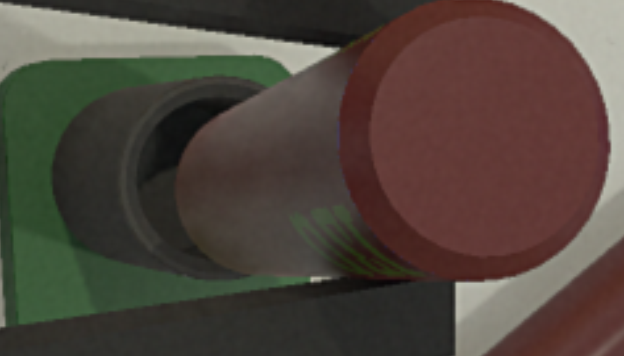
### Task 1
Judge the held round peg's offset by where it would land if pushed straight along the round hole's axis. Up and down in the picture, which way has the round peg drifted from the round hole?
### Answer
Down
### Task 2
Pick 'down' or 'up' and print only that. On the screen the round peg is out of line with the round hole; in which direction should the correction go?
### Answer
up
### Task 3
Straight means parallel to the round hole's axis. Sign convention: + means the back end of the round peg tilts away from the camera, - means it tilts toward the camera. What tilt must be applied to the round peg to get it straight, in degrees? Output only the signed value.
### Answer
+9
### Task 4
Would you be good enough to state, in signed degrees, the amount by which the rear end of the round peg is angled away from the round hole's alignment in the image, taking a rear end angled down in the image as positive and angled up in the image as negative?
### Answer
-3°
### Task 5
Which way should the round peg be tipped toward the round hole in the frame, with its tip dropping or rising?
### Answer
rising
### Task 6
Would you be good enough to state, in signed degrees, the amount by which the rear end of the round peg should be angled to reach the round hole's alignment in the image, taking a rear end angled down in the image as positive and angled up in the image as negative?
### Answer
+3°
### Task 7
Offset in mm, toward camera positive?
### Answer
6.2 mm
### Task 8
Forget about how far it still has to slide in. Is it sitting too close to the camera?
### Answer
Yes
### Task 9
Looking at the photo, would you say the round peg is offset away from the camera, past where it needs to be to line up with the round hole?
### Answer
No
